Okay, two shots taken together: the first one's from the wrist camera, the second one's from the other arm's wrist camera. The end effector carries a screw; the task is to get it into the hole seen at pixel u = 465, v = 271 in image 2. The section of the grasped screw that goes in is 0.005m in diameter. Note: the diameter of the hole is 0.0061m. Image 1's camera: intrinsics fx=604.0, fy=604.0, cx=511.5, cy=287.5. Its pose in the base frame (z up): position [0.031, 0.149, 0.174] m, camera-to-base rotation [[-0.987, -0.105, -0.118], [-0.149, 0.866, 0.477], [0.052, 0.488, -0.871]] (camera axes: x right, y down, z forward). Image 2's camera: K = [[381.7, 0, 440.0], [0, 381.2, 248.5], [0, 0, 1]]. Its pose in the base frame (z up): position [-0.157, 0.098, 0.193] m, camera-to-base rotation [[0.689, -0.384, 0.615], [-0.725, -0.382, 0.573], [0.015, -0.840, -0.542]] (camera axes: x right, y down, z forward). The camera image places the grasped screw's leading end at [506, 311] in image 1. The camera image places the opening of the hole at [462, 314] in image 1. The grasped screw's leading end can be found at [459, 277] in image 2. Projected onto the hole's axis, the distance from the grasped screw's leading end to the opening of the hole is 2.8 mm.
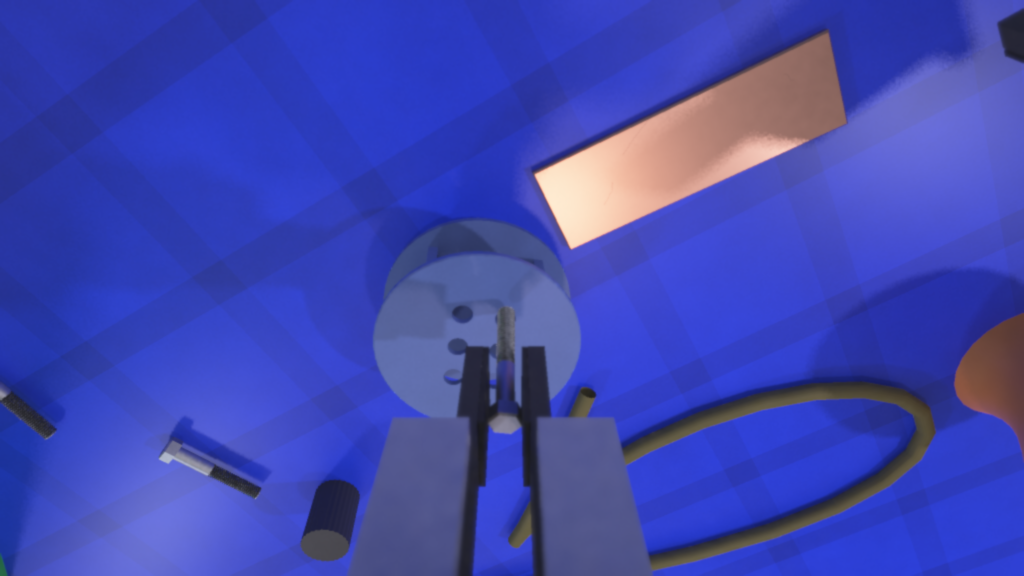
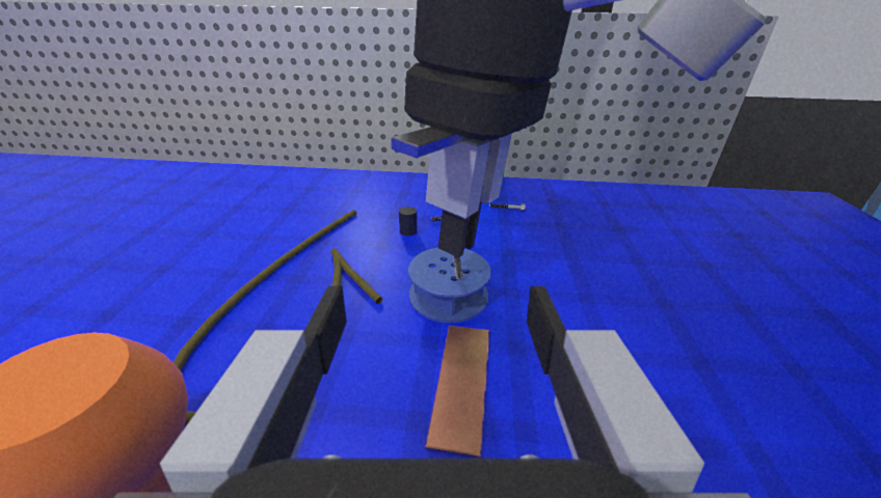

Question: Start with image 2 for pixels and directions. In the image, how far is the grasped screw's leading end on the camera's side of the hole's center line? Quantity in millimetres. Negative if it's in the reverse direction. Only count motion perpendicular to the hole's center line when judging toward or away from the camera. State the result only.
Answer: +11.9
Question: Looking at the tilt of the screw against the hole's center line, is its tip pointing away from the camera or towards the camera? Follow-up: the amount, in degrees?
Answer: Towards, 9.1°
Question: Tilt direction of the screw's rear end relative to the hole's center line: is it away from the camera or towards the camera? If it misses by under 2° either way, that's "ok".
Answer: Away
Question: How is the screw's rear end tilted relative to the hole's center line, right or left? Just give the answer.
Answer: Left
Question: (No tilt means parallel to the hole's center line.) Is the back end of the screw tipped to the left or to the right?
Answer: left
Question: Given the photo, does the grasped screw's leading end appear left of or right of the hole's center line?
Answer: Left
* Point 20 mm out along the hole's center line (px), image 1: [460, 355]
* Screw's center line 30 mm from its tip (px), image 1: [505, 397]
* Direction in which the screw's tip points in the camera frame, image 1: [0.00, -0.67, 0.74]
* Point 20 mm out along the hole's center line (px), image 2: [467, 248]
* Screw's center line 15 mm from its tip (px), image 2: [456, 258]
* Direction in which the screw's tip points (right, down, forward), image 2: [0.14, 0.91, 0.39]
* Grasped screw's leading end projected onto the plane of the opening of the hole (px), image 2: [459, 280]
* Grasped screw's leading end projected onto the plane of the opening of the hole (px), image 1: [505, 306]
